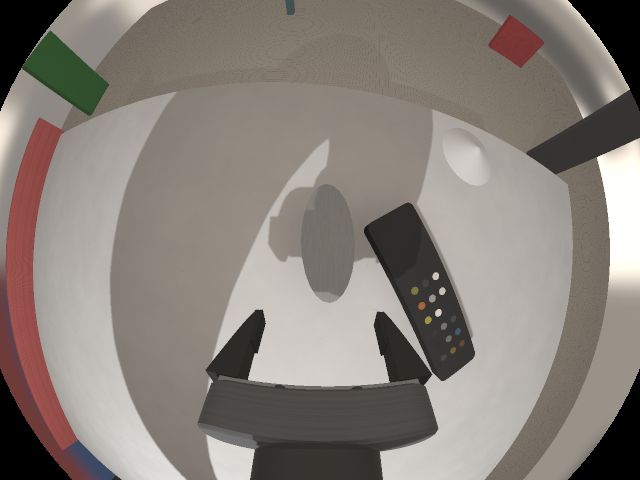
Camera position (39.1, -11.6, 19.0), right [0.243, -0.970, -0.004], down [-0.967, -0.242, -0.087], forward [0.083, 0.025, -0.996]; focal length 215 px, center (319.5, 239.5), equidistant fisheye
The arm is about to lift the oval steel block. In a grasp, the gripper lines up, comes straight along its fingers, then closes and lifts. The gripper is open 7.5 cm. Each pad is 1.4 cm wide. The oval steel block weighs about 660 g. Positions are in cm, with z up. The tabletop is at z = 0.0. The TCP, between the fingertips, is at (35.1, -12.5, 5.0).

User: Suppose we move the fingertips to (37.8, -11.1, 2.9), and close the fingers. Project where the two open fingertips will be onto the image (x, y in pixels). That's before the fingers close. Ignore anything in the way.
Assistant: (262, 272) and (360, 274)

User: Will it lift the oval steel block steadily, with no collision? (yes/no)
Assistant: no
